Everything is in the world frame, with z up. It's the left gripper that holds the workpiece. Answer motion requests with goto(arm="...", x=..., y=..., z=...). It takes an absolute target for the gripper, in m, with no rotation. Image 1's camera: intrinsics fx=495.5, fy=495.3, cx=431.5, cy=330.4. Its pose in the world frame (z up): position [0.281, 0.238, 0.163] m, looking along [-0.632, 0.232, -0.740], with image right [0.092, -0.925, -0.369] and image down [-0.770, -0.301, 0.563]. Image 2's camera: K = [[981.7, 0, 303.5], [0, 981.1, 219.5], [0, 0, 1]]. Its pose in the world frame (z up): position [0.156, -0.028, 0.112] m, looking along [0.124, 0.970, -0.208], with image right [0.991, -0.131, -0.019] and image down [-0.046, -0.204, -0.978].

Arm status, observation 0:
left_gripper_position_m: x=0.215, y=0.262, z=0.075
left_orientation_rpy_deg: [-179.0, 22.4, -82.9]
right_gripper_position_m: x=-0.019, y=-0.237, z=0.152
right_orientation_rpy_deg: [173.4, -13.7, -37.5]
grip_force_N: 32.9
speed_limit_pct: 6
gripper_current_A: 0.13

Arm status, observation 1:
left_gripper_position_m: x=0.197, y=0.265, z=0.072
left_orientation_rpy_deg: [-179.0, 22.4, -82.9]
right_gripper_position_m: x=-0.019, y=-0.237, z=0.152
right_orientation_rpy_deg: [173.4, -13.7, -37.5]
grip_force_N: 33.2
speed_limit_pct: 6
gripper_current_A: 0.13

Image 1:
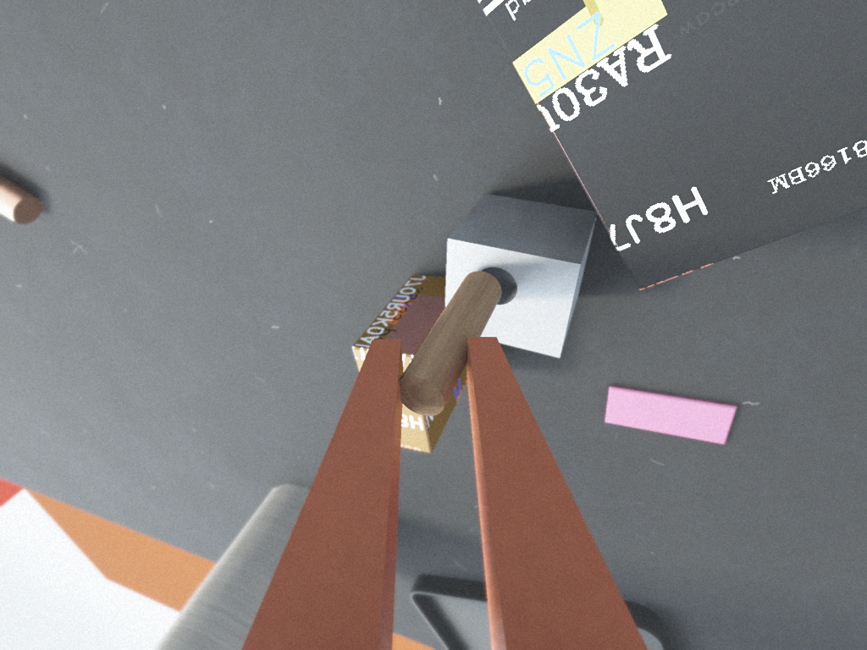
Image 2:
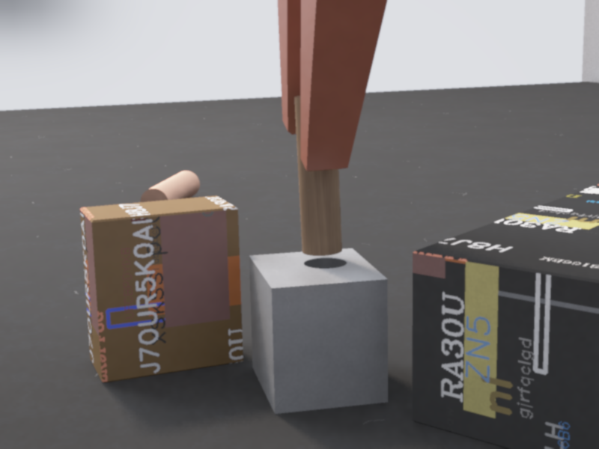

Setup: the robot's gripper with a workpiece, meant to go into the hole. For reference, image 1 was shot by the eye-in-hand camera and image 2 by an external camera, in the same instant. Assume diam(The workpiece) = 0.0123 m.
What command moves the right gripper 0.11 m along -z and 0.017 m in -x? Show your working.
Now at x=-0.019, y=-0.237, z=0.152
Move by x=-0.017, y=0.000, z=-0.110
x: -0.019 - 0.017 = -0.036
y: -0.237 + 0.000 = -0.237
z: 0.152 - 0.110 = 0.042
Final answer: goto(arm="right", x=-0.036, y=-0.237, z=0.042)
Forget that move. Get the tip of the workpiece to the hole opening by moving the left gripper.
goto(arm="left", x=0.197, y=0.261, z=0.069)
